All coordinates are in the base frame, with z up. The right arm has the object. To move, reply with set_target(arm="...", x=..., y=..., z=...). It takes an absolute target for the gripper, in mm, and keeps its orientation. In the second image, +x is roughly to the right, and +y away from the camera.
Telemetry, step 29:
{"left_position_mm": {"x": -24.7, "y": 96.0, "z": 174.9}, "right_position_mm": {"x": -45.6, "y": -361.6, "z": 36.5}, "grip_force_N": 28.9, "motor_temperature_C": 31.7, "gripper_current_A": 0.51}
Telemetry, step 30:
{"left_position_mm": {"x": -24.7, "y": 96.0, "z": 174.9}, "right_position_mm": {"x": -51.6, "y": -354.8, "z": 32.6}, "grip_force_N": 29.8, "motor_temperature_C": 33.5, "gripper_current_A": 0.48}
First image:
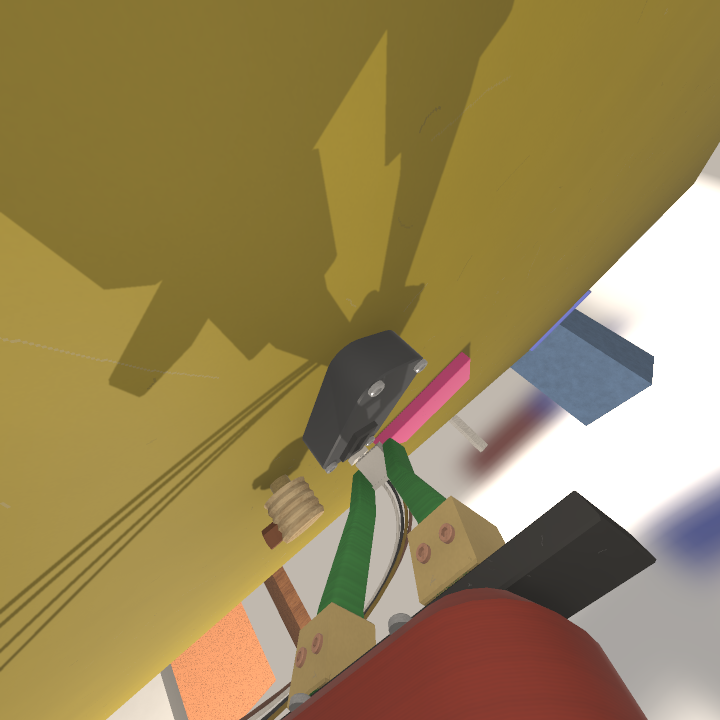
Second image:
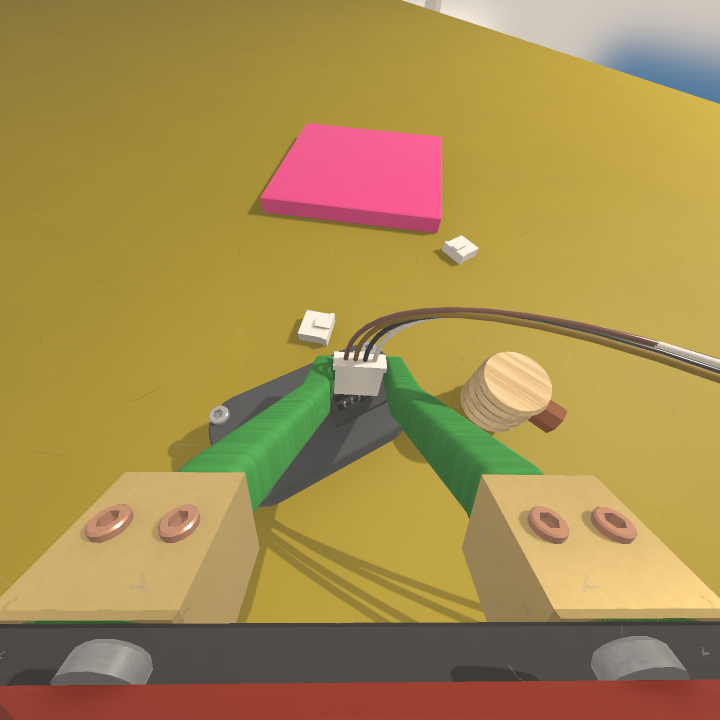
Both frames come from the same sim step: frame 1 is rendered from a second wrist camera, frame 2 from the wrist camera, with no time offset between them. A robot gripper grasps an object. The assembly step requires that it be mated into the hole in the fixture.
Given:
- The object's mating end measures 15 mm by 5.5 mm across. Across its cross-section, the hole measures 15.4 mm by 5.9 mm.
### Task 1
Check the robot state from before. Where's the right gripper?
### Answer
{"x": -51.6, "y": -354.8, "z": 32.6}
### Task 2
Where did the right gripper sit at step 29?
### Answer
{"x": -45.6, "y": -361.6, "z": 36.5}
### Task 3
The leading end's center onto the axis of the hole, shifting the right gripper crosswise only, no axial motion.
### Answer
set_target(arm="right", x=-51.5, y=-354.9, z=32.6)
